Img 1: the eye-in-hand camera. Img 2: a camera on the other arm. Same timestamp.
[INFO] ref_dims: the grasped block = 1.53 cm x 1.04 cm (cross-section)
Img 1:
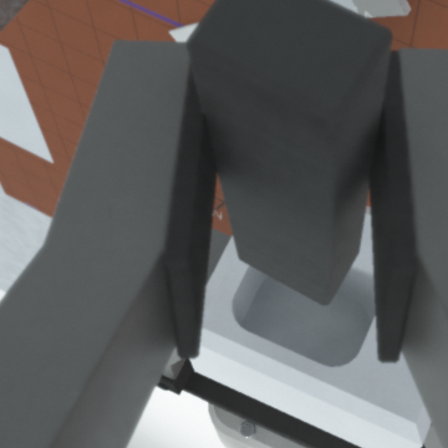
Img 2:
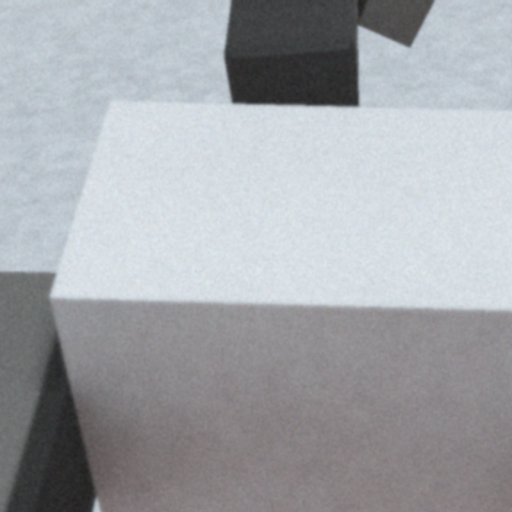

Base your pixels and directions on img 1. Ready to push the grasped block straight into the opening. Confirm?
No. Turn the grasped block 5.6° counterclockwise, as seen from its back end. Then slide it straight in.
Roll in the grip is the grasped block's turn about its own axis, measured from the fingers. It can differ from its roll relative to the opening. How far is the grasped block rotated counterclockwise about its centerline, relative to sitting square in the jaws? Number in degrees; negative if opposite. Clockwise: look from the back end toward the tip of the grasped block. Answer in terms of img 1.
-28.6
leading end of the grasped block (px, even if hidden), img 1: (298, 254)
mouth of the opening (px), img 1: (307, 299)
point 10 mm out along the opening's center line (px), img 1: (308, 281)
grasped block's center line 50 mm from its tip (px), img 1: (291, 90)
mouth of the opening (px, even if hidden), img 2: (296, 215)
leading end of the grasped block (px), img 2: (292, 87)
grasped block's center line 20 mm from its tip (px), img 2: (297, 3)
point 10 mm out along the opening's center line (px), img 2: (300, 160)
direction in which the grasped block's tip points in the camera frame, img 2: [-0.02, 0.76, -0.65]
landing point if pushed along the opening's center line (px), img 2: (281, 208)
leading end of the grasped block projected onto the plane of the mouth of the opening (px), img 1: (296, 300)
